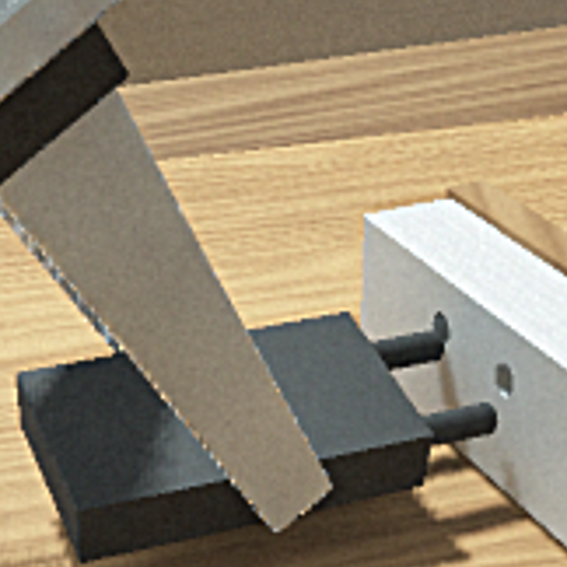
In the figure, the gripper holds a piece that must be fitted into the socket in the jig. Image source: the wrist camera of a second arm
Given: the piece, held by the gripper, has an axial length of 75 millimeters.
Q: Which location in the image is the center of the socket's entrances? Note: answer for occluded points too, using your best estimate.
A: (471, 353)
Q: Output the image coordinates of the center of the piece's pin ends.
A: (464, 380)
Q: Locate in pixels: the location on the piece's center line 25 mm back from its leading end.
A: (333, 407)
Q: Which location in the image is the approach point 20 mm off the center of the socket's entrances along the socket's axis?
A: (368, 377)
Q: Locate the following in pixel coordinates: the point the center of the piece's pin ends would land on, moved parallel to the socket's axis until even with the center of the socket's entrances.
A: (468, 379)
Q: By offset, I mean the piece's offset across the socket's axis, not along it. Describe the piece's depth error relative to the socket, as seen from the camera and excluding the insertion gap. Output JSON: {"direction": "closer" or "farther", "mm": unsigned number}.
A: {"direction": "farther", "mm": 3}
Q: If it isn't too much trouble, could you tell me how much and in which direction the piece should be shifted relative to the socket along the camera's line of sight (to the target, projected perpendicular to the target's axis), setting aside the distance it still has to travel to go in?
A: 3 mm toward the camera
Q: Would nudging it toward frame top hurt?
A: No
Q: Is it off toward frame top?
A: No
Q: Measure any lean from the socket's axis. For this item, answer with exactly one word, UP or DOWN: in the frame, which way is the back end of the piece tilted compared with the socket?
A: UP
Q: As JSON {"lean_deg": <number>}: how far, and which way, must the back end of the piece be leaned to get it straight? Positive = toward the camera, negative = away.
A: {"lean_deg": 2.6}
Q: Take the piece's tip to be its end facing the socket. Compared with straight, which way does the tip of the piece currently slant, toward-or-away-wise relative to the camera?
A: Toward the camera
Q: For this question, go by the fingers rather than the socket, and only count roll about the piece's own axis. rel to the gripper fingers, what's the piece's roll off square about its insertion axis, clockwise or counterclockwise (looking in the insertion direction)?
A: clockwise
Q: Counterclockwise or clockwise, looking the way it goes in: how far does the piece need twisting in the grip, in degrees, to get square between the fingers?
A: counterclockwise, 11.1 degrees
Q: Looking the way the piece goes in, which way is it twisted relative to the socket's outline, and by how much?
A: Clockwise, 11.1°
